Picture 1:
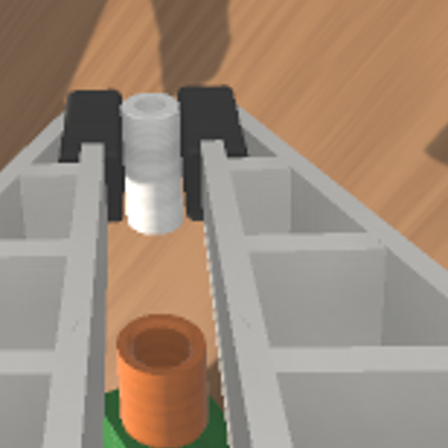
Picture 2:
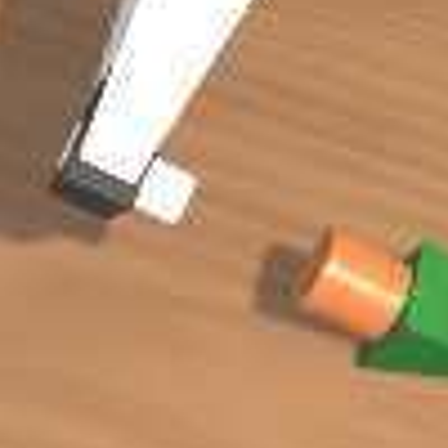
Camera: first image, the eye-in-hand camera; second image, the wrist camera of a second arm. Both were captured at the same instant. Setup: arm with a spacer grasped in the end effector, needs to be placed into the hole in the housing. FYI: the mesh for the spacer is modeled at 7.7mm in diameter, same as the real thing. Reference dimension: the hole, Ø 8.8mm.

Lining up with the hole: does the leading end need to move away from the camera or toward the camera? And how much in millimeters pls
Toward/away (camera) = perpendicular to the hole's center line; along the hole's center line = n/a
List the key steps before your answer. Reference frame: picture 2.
Picture 2: leading end at (183, 201), hole at (313, 266)
Picture 1: leading end at (155, 218), hole at (161, 343)
Let g be the gap along the axis, d the offset away from picture 2's camera, and s the offset downward in picture 2
s ≈ 0.0 mm
In picture 2 it looks 20.9 mm out along the axis: 0.97 g + 0.22 d = 20.9
In picture 1 it looks 0.0 mm across the axis (right is positive): 0.99 d + 0.15 s = 0.0
Solving: g = 21.5 mm, d = 0.0 mm
Answer: 0.0 mm
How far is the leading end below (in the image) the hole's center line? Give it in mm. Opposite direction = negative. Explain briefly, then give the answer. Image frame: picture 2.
Leading end at (183, 201), hole at (313, 266)
Gap along the axis ≈ 21.5 mm
Pushed straight in, it lands at (313, 266)
Its miss has a component of 0.0 px down in the image
Scale that way ≈ 6.59 px/mm
Offset = 0.0 / 6.59 = 0.0 mm
Answer: 0.0
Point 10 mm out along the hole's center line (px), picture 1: (158, 286)
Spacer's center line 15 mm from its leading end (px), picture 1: (150, 122)
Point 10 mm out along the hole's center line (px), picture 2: (254, 236)
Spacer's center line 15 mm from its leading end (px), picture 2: (86, 153)
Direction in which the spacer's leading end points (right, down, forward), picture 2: [0.84, 0.41, 0.37]
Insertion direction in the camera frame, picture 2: [0.84, 0.41, 0.37]
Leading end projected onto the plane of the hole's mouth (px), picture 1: (161, 343)
